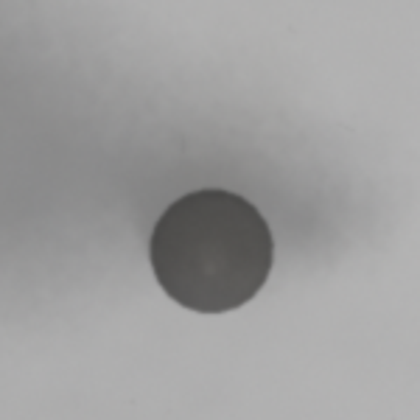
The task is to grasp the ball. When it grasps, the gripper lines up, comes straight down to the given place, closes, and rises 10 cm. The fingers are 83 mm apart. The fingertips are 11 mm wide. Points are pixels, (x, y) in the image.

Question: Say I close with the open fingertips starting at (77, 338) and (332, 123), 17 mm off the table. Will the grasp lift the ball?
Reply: Yes.
